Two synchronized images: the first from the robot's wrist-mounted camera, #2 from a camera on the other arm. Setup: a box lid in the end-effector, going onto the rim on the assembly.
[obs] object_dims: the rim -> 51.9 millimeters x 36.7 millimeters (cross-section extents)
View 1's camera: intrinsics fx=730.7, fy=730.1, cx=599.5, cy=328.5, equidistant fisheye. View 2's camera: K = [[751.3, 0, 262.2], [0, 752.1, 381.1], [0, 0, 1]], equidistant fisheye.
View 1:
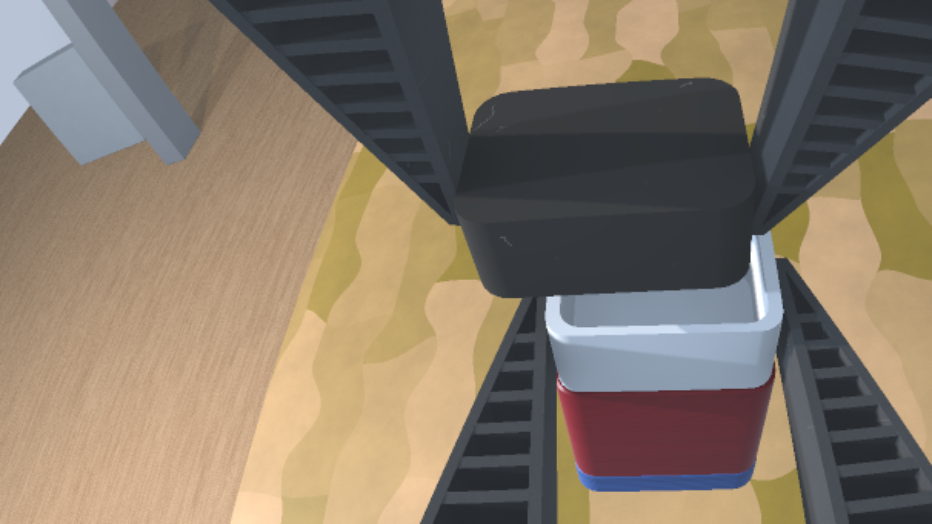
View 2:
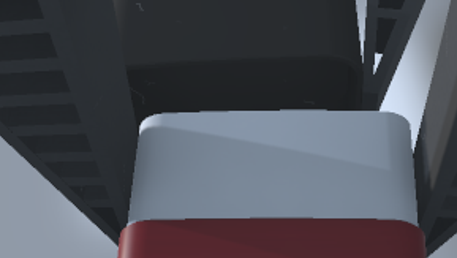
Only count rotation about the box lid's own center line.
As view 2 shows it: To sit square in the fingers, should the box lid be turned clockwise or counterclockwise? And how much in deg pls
0°
